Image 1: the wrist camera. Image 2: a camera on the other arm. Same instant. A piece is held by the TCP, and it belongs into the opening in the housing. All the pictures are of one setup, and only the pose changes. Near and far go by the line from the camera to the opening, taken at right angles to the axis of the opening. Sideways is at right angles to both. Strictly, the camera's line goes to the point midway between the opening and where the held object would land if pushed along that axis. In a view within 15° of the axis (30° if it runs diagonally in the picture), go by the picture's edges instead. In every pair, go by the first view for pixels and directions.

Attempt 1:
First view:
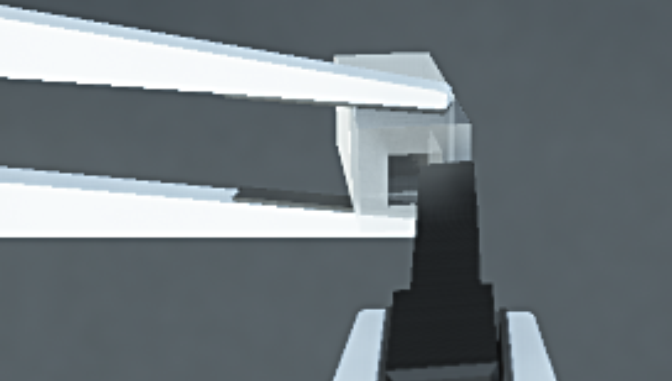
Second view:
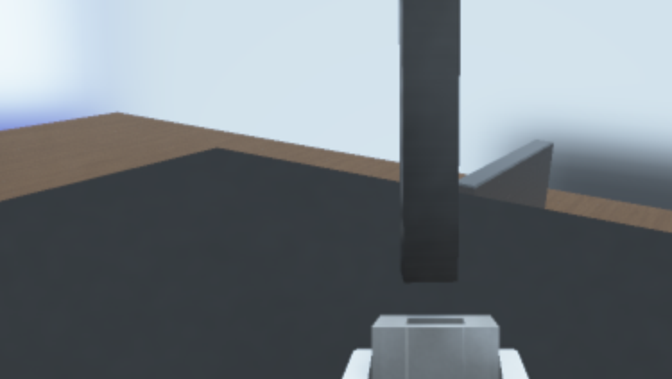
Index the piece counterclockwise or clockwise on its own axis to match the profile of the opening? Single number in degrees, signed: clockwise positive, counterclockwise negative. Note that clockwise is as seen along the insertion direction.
6

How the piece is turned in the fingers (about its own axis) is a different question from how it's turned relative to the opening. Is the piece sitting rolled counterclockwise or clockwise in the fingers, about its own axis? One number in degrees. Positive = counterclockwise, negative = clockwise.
6
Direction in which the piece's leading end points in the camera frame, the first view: [-0.01, -0.42, 0.91]

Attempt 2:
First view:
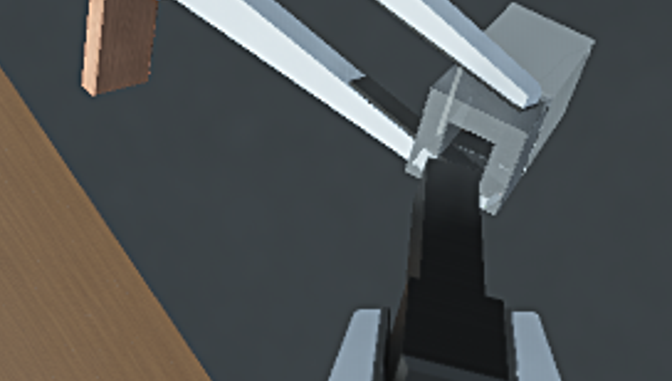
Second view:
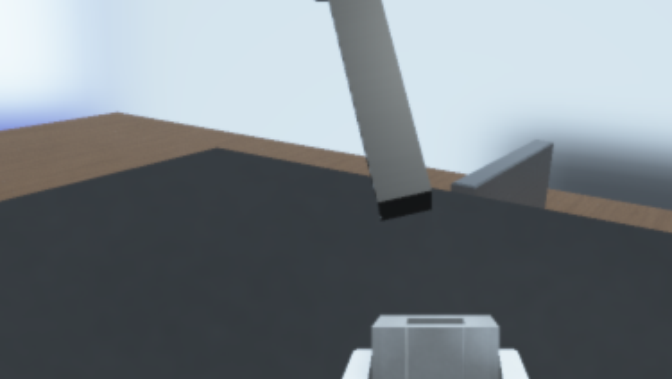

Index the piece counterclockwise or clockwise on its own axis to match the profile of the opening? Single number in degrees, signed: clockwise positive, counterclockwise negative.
3

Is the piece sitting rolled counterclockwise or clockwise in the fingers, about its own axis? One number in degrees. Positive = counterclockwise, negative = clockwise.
-15
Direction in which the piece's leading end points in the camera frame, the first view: [-0.01, -0.42, 0.91]
